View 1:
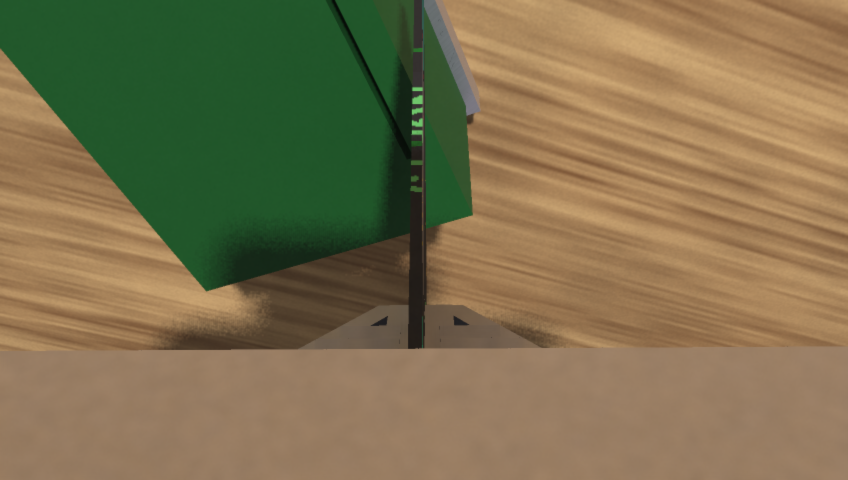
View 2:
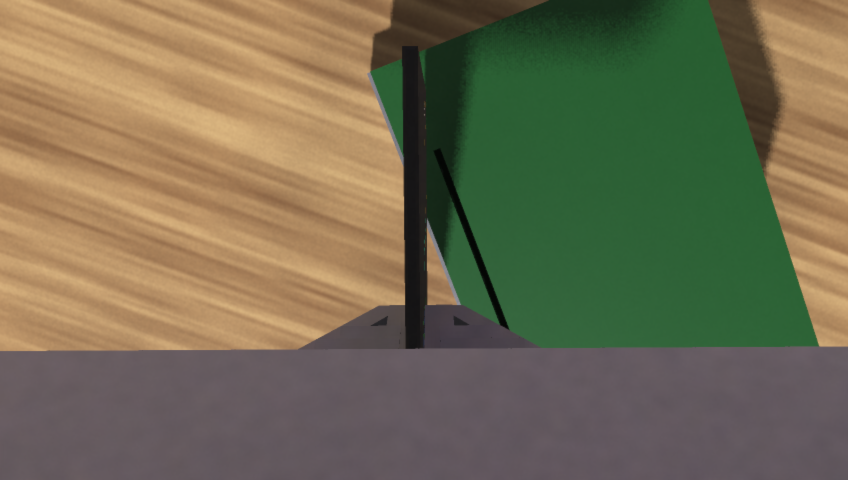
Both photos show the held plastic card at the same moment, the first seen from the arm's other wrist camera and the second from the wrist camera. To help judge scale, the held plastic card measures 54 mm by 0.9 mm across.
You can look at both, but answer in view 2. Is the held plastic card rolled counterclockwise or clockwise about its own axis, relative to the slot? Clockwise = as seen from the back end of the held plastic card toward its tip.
clockwise
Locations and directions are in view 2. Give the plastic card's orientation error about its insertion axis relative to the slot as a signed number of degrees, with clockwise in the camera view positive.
21°
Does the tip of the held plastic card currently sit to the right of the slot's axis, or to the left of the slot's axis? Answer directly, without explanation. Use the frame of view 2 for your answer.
left
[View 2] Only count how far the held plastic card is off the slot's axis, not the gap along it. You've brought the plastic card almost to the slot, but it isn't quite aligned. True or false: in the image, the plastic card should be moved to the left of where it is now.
False
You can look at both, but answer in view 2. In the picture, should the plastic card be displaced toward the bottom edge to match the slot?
Yes
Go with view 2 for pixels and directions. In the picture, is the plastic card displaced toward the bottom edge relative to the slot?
No
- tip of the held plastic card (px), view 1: (421,89)
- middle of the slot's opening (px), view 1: (342,24)
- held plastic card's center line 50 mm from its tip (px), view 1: (420,346)
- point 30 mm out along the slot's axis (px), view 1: (324,144)
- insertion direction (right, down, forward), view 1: [0.00, -0.69, 0.73]
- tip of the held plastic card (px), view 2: (424,253)
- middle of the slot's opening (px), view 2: (492,294)
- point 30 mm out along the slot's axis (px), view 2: (508,342)
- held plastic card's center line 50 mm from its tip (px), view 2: (421,334)
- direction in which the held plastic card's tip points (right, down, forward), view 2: [0.01, -0.16, 0.99]
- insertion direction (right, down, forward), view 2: [0.01, -0.16, 0.99]
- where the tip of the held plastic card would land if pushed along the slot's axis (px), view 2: (424,248)
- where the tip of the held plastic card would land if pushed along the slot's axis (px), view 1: (421,71)
